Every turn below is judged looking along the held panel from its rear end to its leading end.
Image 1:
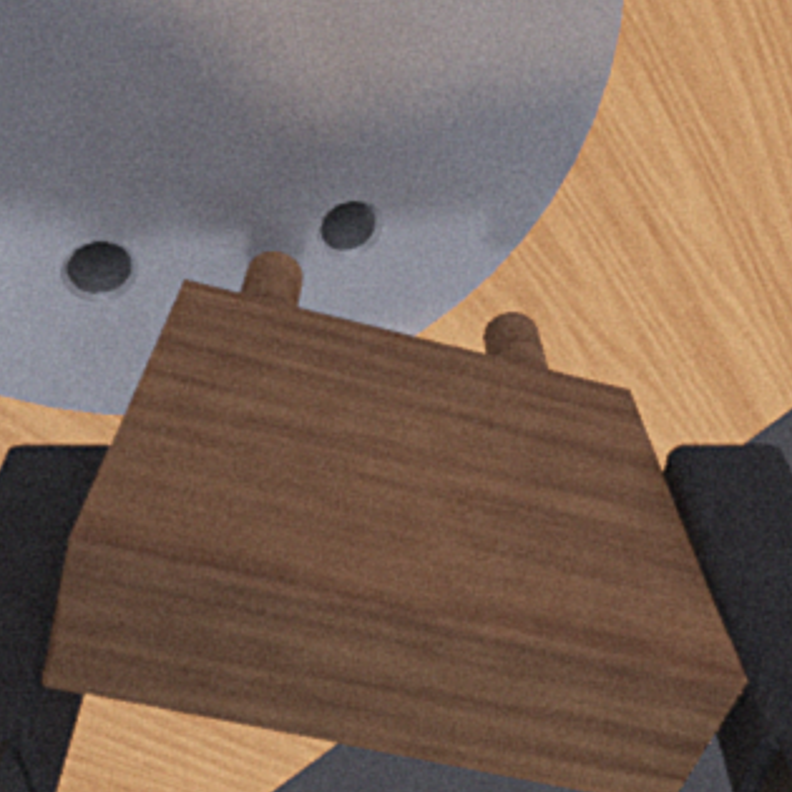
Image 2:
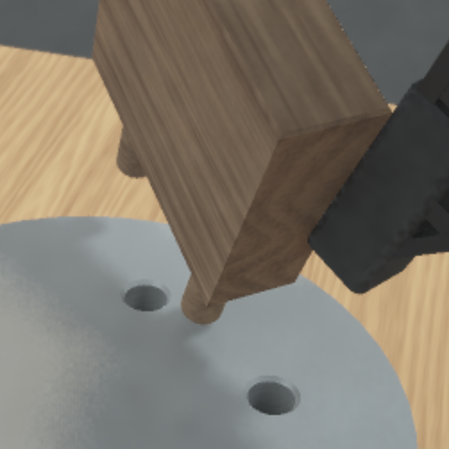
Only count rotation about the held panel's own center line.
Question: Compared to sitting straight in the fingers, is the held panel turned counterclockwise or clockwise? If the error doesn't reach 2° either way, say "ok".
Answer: clockwise
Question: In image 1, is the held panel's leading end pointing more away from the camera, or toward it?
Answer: away
